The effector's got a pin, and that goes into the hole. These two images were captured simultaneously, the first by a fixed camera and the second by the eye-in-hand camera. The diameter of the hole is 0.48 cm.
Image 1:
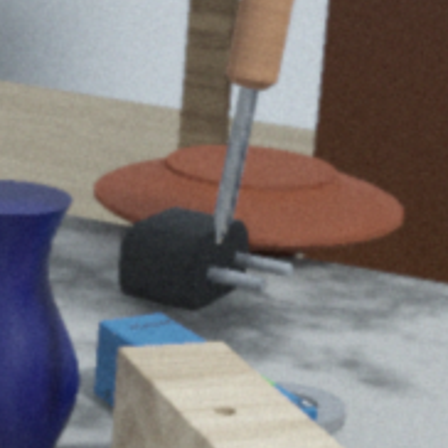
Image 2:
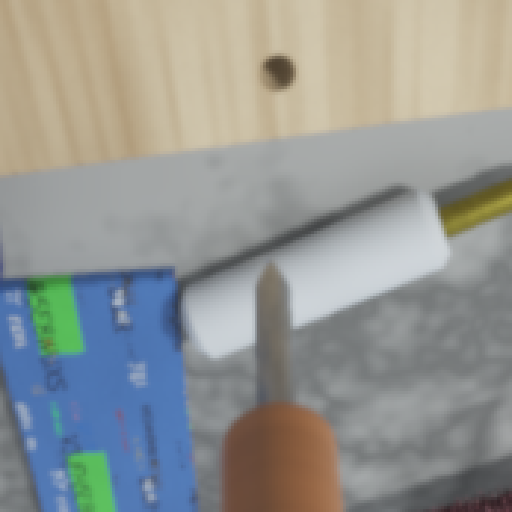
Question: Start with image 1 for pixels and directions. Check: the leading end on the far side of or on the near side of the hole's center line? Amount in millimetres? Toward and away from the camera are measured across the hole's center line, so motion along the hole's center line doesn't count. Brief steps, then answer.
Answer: Image 1: leading end at [218, 243], hole at [225, 411]
Image 2: leading end at [271, 263], hole at [277, 73]
Let g be the gap along the axis, d the offset away from image 1's camera, and s the offset to the right in image 1
s ≈ -4.2 mm
In image 1 it looks 33.4 mm out along the axis: 0.93 g + 0.36 d = 33.4
In image 2 it looks -4.2 mm across the axis (right is positive): -0.88 d + 0.48 s = -4.2
Solving: g = 35.0 mm, d = 2.5 mm
Answer: Far side, 2.5 mm
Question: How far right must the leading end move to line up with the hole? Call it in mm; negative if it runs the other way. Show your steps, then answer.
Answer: Leading end at [218, 243], hole at [225, 411]
Gap along the axis ≈ 34.9 mm
Pushed straight in, it lands at [205, 405]
Its miss has a component of 20.3 px left
Scale that way ≈ 4.84 px/mm
Offset = 20.3 / 4.84 = 4.2 mm
Answer: 4.2
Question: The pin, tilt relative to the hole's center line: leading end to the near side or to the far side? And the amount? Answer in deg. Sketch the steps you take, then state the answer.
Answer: If it were straight, the pin would be seen about 74° from end-on
It's seen about 80° from end-on
Its back end leans 80 - 74 = 6° to the far side, so its leading end points to the near side
Answer: Near side, 6°
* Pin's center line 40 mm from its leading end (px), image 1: [257, 50]
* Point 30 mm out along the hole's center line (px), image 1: [236, 272]
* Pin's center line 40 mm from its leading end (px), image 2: [280, 490]
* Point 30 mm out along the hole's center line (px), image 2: [300, 211]
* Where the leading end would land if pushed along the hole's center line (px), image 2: [250, 98]
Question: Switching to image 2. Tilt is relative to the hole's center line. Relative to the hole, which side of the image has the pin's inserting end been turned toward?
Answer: Right
